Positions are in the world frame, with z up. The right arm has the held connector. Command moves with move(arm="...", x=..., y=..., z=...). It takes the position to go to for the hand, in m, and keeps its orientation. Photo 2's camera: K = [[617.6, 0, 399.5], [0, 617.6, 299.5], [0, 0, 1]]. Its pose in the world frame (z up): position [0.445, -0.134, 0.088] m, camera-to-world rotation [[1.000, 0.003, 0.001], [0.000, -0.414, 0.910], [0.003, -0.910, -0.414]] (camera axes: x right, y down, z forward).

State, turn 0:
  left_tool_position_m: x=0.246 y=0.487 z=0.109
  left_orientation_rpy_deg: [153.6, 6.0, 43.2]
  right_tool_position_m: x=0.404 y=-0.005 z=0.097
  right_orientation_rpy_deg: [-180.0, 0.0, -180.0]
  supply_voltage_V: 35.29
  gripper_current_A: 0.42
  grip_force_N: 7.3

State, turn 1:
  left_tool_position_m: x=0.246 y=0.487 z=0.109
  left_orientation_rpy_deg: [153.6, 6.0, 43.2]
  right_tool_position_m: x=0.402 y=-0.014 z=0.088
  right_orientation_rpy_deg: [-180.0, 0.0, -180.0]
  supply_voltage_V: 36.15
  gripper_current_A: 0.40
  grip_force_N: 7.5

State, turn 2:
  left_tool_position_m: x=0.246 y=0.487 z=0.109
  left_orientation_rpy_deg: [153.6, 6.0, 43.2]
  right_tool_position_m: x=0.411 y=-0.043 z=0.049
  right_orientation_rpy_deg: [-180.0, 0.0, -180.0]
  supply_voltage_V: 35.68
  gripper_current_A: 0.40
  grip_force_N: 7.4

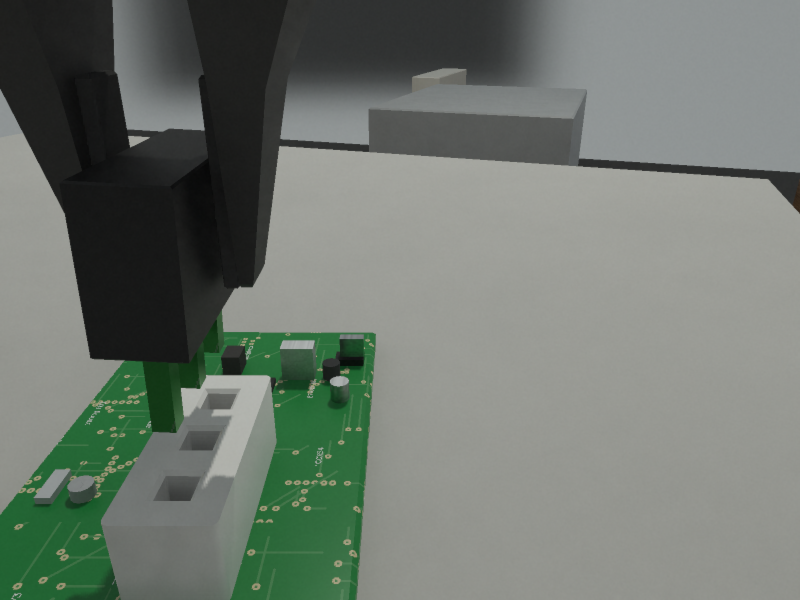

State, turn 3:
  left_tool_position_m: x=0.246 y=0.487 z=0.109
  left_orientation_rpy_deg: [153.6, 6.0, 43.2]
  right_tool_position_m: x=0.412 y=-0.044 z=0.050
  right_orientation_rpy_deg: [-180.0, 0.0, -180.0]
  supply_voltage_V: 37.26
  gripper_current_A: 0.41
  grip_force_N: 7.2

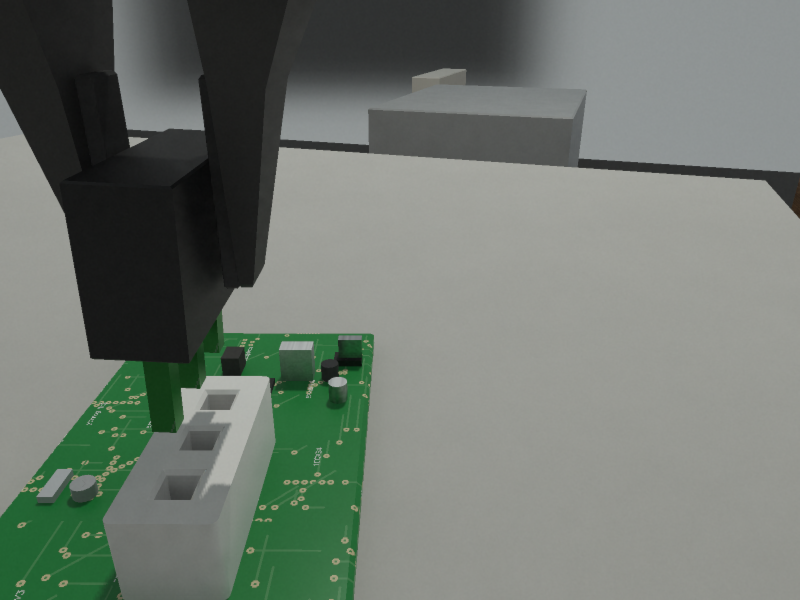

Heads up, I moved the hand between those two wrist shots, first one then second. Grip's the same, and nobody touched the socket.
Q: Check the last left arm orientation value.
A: [153.6, 6.0, 43.2]
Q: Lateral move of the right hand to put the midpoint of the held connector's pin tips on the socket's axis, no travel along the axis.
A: move(arm="right", x=0.412, y=-0.044, z=0.050)
